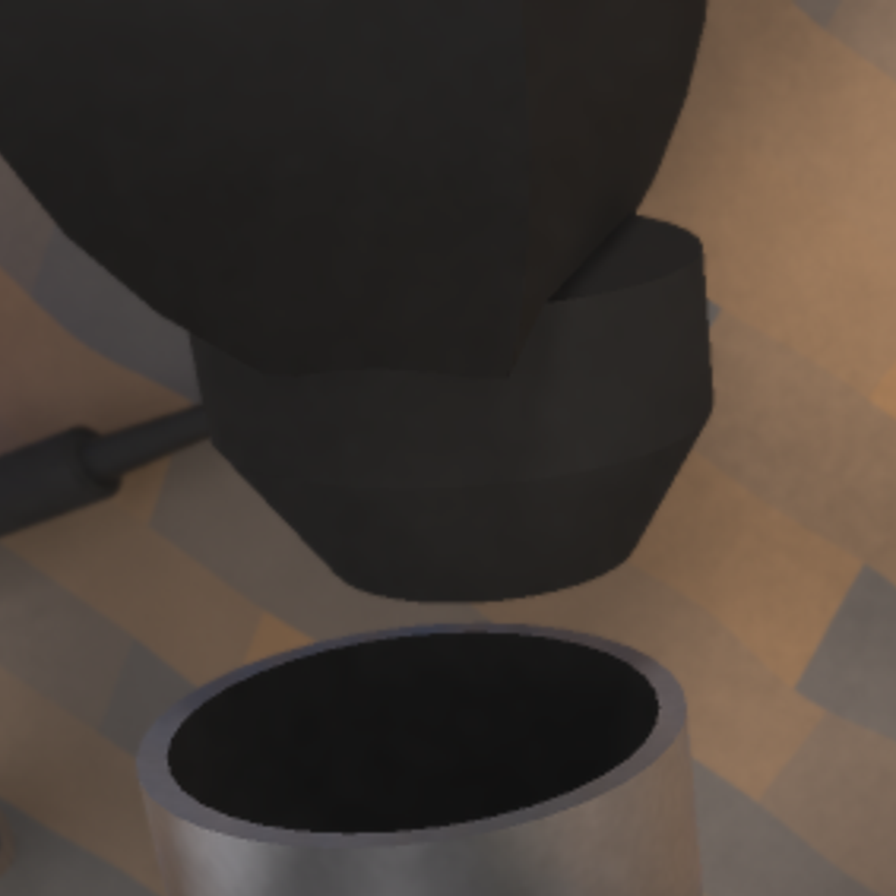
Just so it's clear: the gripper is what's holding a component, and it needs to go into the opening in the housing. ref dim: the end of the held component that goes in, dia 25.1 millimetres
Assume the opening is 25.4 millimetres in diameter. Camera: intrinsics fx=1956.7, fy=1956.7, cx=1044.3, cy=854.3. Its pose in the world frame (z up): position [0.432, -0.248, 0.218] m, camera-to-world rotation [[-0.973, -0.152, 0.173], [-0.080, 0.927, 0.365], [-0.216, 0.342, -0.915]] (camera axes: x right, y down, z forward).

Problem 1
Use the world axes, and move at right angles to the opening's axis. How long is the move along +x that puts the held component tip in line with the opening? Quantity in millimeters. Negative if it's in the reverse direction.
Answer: +2.9
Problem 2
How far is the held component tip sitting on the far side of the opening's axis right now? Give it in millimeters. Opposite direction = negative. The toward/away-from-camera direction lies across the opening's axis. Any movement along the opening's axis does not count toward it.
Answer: +2.2
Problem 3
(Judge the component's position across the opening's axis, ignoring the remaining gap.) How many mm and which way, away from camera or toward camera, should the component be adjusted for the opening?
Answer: 2.2 mm toward the camera.
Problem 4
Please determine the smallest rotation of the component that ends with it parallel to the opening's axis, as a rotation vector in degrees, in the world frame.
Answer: [0, 0, 0]
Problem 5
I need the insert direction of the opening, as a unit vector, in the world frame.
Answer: [-0.04, 0.99, -0.14]
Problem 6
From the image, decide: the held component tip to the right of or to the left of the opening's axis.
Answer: Right
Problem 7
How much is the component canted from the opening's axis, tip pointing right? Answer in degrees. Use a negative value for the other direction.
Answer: 0
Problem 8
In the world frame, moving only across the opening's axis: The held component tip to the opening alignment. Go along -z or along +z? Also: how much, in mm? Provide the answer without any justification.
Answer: 4.2 mm +z
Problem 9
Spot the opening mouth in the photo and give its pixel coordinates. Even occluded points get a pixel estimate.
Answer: (420, 722)
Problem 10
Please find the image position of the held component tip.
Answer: (486, 548)
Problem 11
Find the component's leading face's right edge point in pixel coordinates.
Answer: (635, 535)
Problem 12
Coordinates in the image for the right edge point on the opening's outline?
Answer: (656, 694)
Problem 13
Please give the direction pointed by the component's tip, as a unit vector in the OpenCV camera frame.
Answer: [-0.01, 0.88, 0.48]
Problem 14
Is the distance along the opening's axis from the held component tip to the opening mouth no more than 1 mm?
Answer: No
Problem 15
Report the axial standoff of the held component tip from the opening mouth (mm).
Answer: 8.6
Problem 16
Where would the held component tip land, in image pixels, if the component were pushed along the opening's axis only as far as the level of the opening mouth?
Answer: (506, 696)
